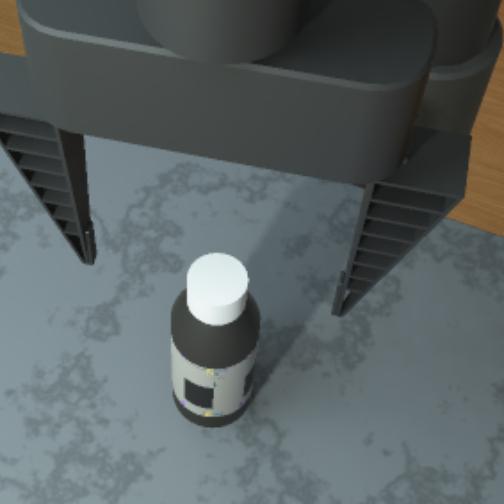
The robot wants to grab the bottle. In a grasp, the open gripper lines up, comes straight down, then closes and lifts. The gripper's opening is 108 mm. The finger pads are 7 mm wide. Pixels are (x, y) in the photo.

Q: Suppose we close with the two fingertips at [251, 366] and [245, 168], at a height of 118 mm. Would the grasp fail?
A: Yes.
